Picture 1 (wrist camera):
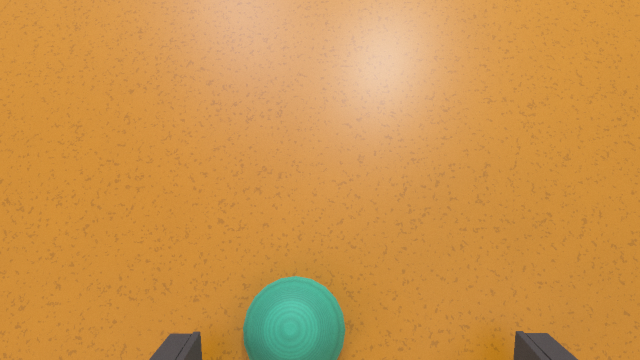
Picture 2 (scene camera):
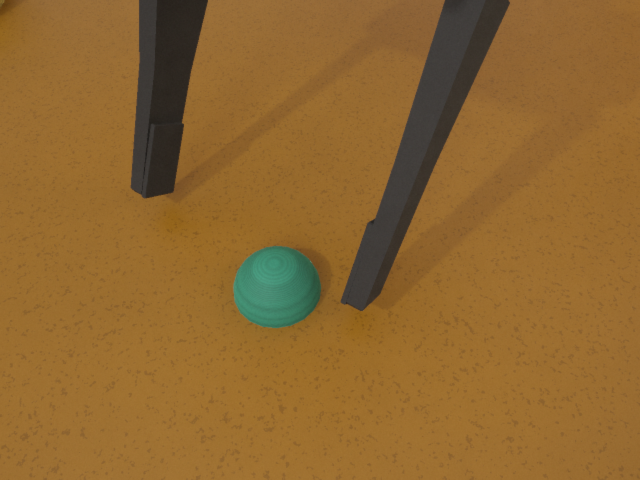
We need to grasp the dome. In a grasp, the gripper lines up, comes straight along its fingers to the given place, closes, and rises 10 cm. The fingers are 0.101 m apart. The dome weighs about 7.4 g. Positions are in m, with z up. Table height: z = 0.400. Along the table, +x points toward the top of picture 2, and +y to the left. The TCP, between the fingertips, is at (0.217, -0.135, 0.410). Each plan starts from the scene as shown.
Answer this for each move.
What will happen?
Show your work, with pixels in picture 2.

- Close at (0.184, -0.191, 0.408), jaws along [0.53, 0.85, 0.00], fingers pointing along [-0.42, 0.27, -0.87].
Open fingertips: (276, 253) and (513, 376)
Their height above the table: 0.008 m
Way in: a finger hits the dome at (270, 249).
Answer: A finger hits the dome on the way in.

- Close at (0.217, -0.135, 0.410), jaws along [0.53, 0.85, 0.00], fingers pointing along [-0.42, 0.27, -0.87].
Open fingertips: (159, 195) and (349, 294)
Their height above the table: 0.010 m
Way in: clear.
The fingers overlap it by 0.006 m from their tips.
They meet a corner or a slope.
That's too steep for friction to hold.
Answer: It slips out of the fingers as they lift.

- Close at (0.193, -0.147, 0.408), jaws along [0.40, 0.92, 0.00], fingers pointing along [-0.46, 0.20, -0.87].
Open fingertips: (165, 249) and (393, 334)
Their height above the table: 0.008 m
Way in: clear.
The fingers overlap it by 0.014 m from their tips.
Width at the pads: 0.034 m
Once gripped, the pads press on it about 15° from head-on.
Weight: about 7.4 g
Center of mass: (276, 279)
The pads can hold that.
Answer: It's held firmly, and lifts cleanly.
